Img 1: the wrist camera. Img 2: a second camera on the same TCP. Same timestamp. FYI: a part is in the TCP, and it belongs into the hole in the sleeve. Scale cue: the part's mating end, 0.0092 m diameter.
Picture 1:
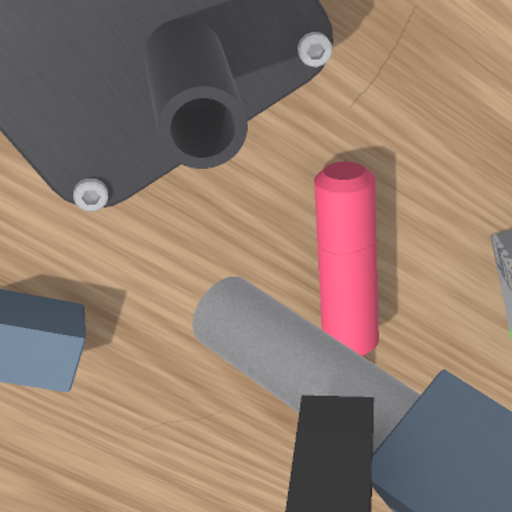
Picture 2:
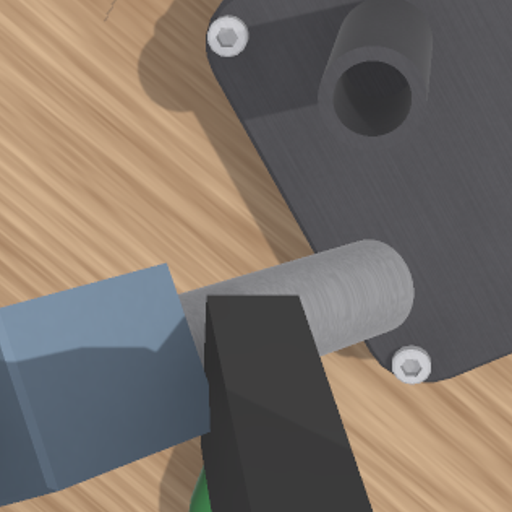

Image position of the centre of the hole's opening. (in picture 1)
(203, 128)
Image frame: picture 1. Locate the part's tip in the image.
(223, 310)
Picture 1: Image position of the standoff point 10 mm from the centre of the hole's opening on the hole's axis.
(209, 153)
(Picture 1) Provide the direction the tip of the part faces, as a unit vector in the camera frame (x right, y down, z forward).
[-0.73, -0.42, 0.54]
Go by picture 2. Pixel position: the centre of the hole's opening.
(372, 98)
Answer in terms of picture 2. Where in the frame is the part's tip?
(373, 286)
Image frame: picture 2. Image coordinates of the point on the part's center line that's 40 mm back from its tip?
(75, 384)
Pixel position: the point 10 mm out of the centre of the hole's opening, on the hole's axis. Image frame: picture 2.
(367, 119)
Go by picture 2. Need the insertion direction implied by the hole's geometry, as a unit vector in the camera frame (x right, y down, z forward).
[0.25, -0.35, 0.91]
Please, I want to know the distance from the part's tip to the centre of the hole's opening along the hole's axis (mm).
60 mm
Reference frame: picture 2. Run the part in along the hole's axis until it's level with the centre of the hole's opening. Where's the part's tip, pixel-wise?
(399, 118)
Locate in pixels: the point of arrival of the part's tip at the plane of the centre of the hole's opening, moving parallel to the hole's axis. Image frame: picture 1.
(178, 116)
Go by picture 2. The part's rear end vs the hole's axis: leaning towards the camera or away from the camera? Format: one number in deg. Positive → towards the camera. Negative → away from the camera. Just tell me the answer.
1
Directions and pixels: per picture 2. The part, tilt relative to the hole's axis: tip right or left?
right
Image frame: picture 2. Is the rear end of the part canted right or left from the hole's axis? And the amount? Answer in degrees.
left, 33 degrees
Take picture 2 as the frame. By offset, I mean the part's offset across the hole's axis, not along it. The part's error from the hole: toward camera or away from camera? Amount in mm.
Away from camera, 2 mm.
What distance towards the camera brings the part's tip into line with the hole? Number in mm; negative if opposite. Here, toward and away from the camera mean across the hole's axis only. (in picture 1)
-3
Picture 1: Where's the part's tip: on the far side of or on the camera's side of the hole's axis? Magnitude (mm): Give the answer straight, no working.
camera's side, 3 mm
